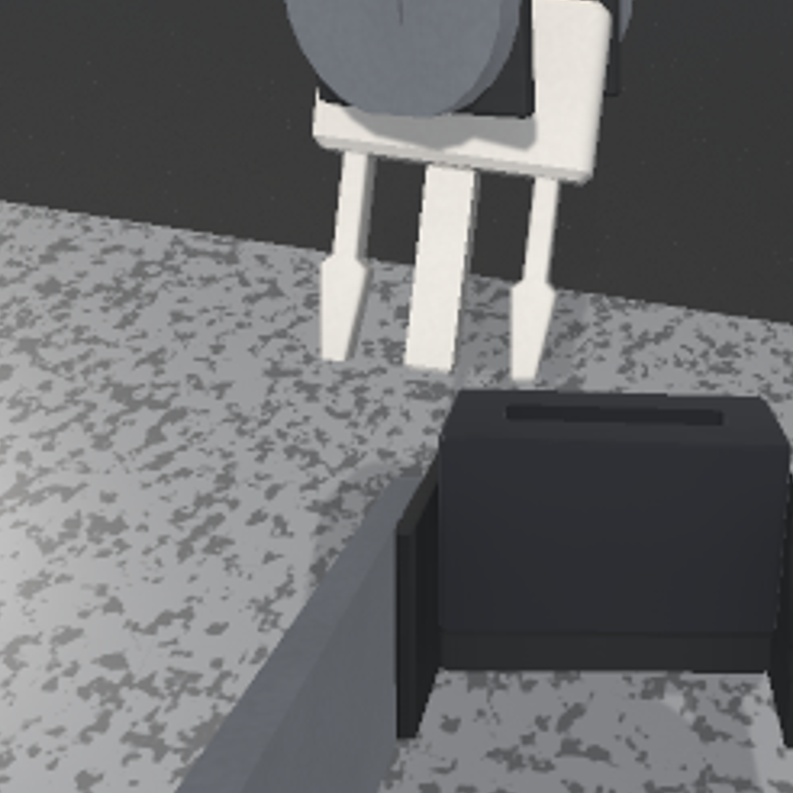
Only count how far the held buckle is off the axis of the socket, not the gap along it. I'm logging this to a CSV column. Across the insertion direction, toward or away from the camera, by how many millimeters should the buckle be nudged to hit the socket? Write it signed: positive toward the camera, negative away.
-6.0
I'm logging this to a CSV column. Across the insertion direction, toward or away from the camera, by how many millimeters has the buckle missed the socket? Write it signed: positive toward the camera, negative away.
6.0
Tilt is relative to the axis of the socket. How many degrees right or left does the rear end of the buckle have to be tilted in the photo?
6° left.
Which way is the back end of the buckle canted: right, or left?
It's canted right.
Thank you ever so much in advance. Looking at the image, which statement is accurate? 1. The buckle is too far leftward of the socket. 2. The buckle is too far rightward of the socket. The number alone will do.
1
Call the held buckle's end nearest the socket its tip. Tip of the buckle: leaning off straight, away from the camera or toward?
Toward
